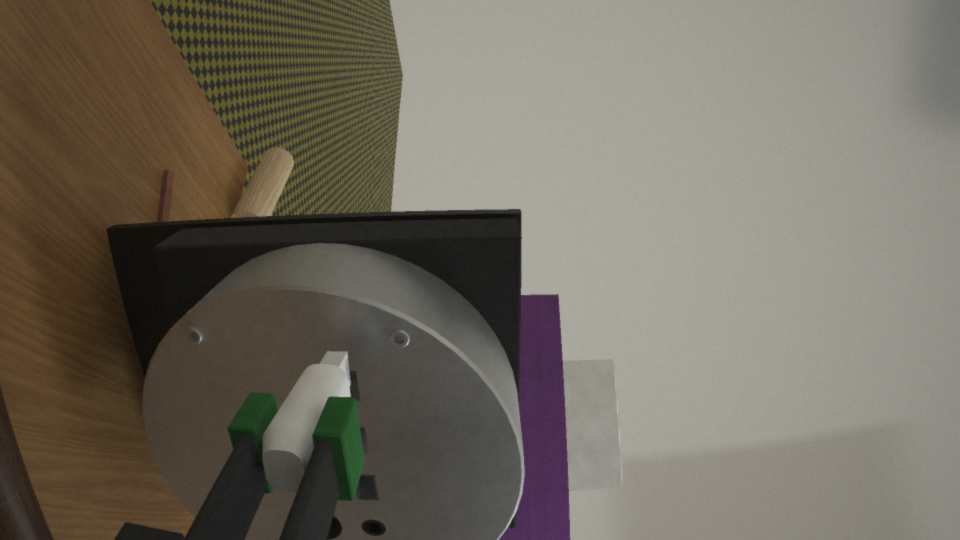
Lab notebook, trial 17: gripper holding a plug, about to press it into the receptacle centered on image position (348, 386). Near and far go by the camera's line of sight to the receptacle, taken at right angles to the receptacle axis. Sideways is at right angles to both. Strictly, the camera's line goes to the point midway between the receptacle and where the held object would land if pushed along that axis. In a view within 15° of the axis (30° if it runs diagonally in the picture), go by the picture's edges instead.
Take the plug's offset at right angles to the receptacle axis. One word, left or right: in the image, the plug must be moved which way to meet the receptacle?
right

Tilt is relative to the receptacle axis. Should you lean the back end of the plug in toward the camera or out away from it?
away

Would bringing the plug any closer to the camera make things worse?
Yes

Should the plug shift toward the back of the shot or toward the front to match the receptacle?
Toward the back

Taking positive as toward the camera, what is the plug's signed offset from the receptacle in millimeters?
+12 mm

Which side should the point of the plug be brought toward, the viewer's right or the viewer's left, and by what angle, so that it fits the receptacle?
The viewer's left, 2°

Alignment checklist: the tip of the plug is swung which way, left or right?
right

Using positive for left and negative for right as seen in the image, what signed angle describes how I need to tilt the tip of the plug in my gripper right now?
2°
